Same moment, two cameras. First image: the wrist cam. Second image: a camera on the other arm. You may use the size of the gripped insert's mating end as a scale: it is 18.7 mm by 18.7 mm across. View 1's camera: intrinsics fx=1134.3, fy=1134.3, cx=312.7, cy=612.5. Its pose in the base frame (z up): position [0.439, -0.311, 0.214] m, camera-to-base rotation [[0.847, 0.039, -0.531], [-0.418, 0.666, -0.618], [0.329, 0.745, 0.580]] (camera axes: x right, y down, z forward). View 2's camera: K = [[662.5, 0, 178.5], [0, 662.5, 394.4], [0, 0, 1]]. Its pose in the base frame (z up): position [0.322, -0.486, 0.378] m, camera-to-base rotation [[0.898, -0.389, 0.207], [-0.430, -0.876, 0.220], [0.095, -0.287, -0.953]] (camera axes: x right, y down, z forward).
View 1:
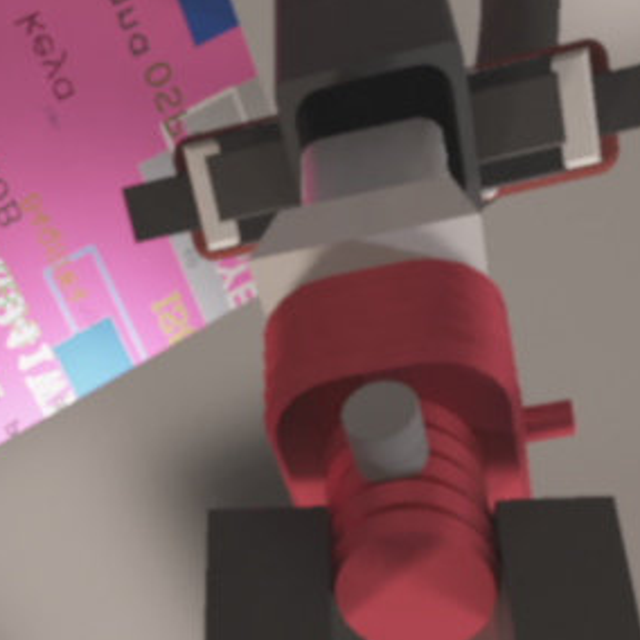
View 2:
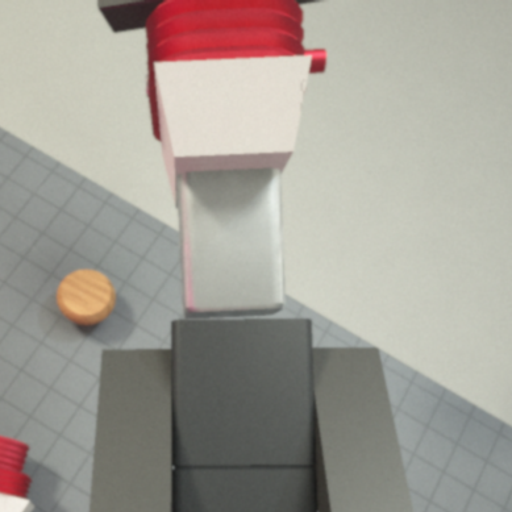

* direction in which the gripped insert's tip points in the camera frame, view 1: [-0.03, -0.84, 0.54]
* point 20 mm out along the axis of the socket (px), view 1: (392, 229)
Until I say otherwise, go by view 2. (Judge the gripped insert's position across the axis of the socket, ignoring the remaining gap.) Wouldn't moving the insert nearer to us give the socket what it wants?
No
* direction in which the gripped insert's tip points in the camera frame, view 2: [0.04, 1.00, 0.05]
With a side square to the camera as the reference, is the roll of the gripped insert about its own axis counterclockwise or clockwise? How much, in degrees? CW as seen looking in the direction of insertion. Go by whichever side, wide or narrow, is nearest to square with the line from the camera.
counterclockwise, 5°
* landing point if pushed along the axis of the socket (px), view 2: (231, 331)
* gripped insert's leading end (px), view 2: (231, 314)
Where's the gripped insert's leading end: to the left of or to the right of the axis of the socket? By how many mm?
left, 1.0 mm
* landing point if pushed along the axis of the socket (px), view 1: (377, 173)
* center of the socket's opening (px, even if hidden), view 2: (236, 333)
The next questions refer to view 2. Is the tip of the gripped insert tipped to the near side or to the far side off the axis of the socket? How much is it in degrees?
far side, 10°
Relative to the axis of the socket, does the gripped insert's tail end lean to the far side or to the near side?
near side
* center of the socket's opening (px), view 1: (382, 154)
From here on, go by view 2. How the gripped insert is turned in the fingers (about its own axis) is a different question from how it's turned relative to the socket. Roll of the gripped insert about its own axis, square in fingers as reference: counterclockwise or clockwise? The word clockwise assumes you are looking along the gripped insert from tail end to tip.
counterclockwise
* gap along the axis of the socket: 3.3 mm
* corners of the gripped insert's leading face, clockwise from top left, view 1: (300, 143), (435, 113), (452, 224), (329, 249)
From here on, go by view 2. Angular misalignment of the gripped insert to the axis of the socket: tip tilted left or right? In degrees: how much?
right, 1°
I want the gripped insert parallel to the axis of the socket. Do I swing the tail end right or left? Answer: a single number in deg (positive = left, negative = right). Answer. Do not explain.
-1
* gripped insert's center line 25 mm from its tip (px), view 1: (390, 314)
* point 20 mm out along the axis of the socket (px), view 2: (235, 234)
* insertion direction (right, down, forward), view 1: [-0.02, -0.74, 0.67]
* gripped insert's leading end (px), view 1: (379, 185)
